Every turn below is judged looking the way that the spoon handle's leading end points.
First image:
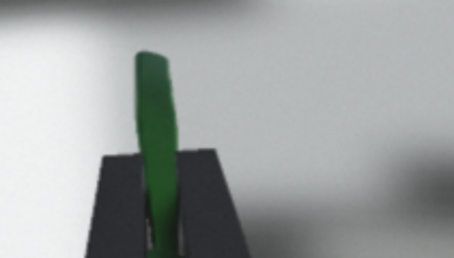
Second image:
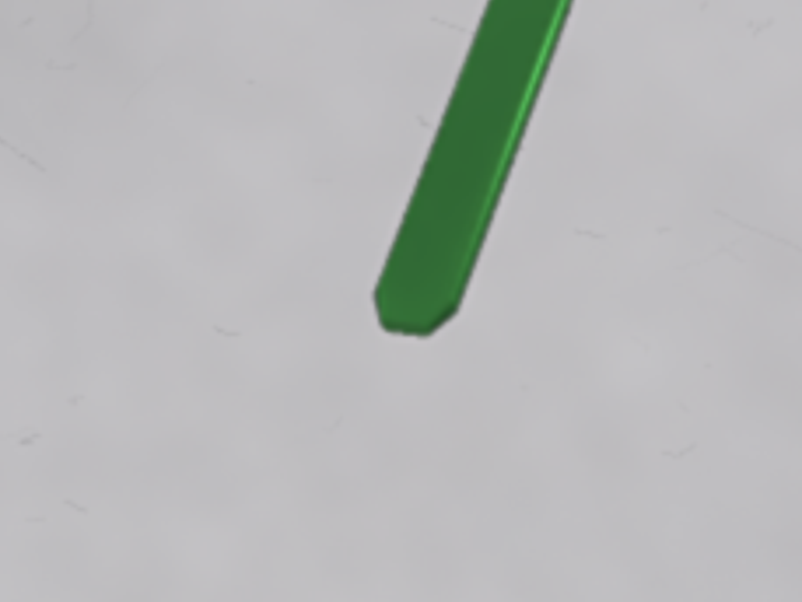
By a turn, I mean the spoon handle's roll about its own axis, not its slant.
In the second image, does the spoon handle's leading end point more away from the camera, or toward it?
toward
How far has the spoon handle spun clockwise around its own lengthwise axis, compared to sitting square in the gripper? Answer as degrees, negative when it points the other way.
19
